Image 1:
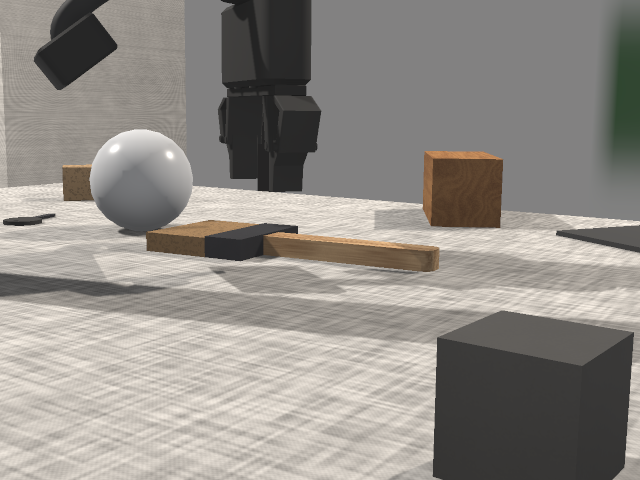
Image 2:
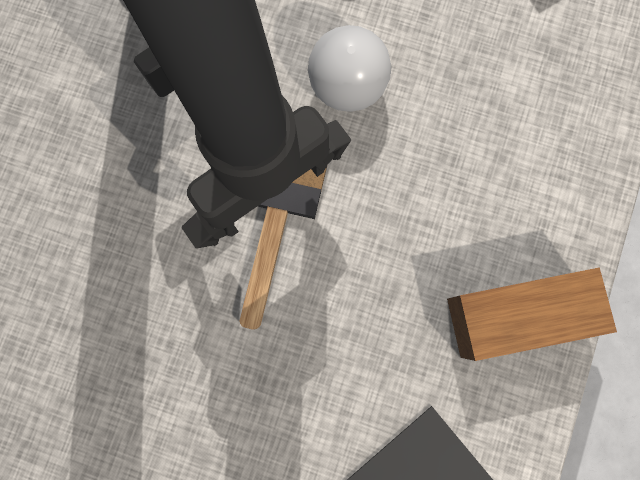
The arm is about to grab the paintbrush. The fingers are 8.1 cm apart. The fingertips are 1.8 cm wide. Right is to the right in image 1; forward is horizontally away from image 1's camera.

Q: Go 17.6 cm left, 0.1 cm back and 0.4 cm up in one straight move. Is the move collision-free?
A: Yes
